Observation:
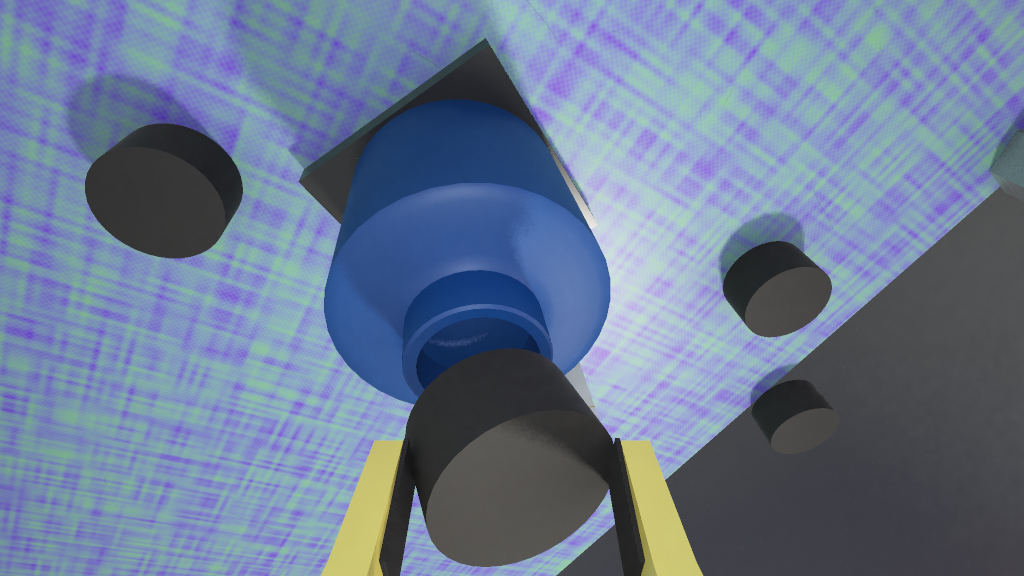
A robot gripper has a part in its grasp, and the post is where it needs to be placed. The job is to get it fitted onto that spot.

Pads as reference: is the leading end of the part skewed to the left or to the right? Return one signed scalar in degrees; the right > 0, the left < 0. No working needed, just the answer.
-20
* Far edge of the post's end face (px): (485, 413)

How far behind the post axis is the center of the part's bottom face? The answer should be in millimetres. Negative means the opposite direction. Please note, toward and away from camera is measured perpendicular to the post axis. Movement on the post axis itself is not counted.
+7

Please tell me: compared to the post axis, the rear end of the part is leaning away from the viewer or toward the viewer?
Toward

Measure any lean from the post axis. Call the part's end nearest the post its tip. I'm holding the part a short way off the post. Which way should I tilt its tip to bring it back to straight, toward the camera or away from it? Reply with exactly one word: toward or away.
toward
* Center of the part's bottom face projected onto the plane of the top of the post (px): (486, 382)
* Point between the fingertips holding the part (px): (511, 459)
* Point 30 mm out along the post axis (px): (490, 451)
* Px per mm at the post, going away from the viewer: 2.5
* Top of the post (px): (479, 366)

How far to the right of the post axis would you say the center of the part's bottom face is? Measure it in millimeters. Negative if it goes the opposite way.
+1

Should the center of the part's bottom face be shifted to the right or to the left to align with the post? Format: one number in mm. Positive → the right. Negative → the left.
-1
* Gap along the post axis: 15 mm
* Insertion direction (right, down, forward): [-0.14, -0.58, 0.80]

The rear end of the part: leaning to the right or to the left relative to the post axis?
Right

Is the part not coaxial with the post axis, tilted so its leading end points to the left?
Yes
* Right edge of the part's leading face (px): (569, 397)
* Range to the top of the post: 15.4 cm
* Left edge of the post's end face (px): (406, 376)
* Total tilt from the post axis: 15°
